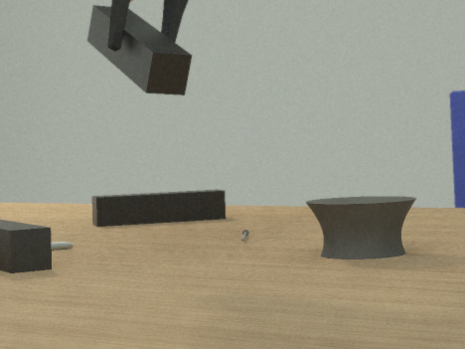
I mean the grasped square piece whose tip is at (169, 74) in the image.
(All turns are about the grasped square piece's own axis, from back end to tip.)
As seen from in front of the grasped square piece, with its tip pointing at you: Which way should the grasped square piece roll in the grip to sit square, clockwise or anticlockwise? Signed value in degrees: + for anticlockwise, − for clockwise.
-19

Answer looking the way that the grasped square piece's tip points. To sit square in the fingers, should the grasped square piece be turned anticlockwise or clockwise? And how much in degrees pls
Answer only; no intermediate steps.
Anticlockwise, 19°

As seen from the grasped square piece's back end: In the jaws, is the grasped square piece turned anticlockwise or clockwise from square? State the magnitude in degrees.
Clockwise, 19°
